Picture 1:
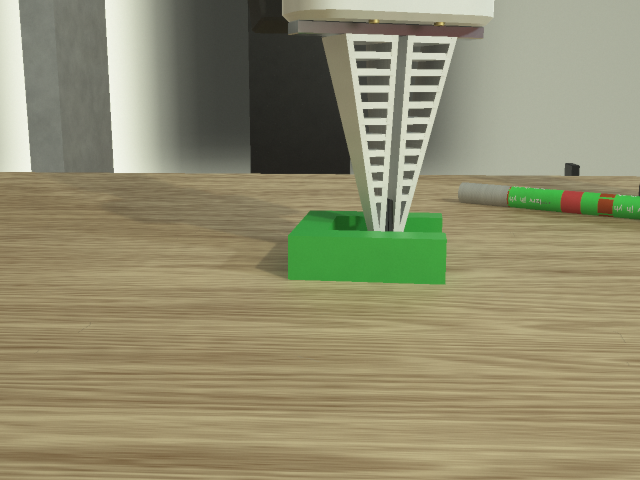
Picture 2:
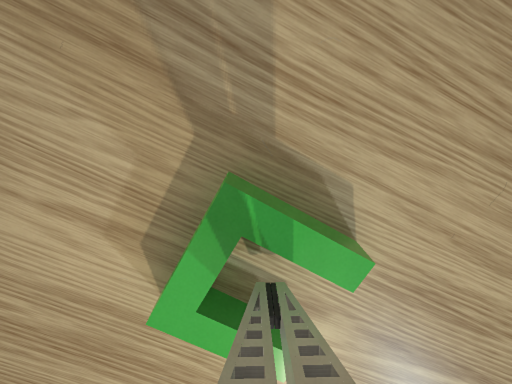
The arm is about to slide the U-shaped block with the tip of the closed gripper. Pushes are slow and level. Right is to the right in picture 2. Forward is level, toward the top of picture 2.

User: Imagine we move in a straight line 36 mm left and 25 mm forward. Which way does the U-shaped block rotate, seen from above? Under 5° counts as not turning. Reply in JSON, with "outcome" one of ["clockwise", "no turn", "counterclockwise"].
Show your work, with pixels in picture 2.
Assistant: The push goes from (270, 287) to (190, 241).
In picture 2, it goes mostly left.
The center of mass is at (245, 274).
The push's line passes through the center of mass.
Pushing left, through the center of mass, slides it with almost no turn.
Answer: {"outcome": "no turn"}

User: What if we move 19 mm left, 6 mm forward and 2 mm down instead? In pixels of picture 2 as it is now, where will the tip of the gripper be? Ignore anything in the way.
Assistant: (230, 274)

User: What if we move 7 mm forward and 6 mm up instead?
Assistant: (271, 282)
